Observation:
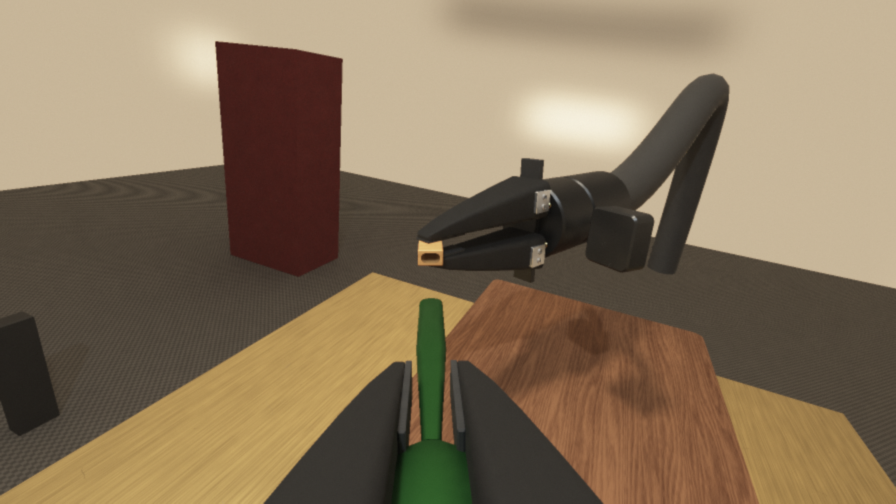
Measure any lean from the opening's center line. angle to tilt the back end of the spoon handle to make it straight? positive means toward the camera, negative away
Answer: -5°
